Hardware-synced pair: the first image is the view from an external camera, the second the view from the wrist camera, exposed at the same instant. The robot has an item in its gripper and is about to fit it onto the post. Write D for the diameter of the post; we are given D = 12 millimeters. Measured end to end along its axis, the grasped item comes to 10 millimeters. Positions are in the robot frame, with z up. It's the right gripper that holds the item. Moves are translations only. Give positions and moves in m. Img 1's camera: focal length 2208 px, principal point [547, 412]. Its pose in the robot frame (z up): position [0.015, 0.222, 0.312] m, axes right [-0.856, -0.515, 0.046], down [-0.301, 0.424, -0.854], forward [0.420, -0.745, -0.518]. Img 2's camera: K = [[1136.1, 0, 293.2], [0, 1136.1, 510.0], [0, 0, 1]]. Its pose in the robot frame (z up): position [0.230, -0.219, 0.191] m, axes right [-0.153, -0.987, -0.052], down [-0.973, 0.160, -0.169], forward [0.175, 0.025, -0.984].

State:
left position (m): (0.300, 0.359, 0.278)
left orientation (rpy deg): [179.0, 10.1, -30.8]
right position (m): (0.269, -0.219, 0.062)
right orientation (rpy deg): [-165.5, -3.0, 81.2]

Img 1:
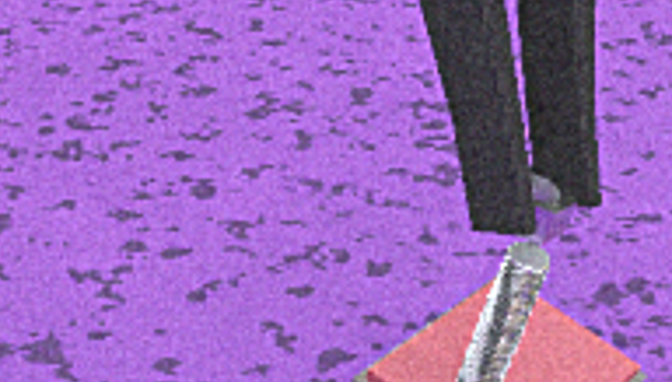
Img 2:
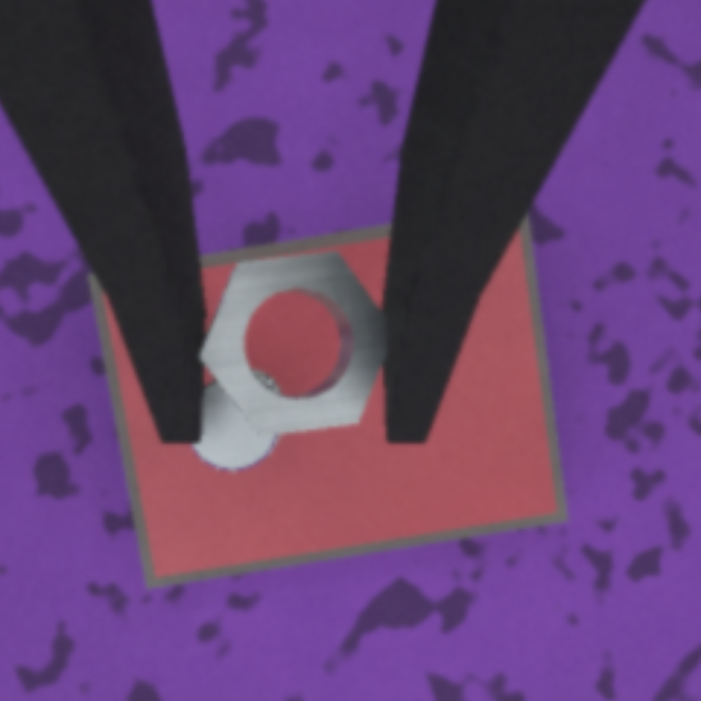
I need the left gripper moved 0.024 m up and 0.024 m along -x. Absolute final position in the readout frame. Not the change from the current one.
(0.276, 0.359, 0.302)
